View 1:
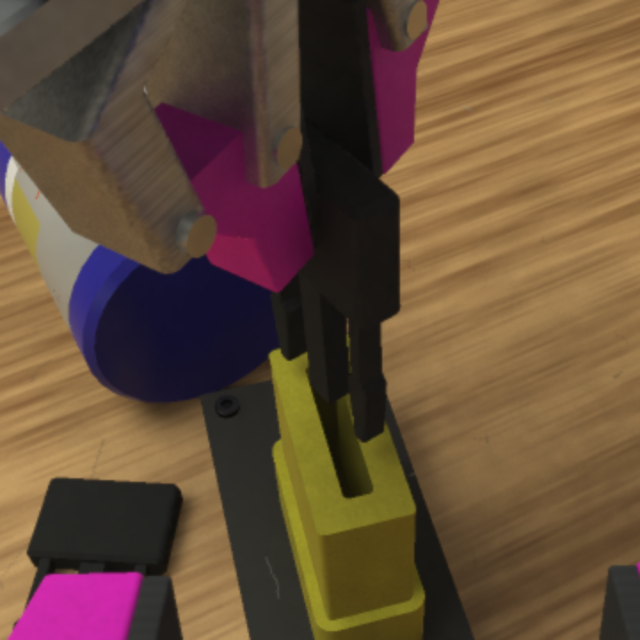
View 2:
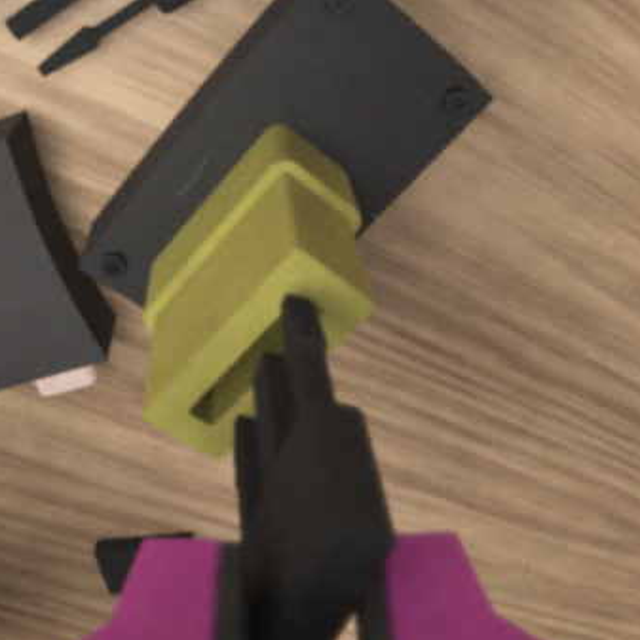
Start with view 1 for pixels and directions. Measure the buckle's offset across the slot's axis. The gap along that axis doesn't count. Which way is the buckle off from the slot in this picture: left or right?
left
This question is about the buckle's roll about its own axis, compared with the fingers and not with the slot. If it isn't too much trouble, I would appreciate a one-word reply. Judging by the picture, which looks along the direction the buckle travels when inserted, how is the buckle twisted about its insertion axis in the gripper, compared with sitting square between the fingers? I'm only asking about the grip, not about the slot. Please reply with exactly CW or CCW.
CW
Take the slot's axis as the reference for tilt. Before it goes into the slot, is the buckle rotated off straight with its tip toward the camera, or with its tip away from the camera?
It's rotated with its tip toward the camera.
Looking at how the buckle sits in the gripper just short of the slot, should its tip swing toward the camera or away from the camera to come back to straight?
Its tip should swing 2° away from the camera.
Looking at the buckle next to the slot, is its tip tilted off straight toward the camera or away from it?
Its tip is tilted off toward the camera.
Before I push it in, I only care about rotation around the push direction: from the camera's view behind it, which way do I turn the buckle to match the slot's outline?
Clockwise
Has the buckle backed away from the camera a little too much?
Yes
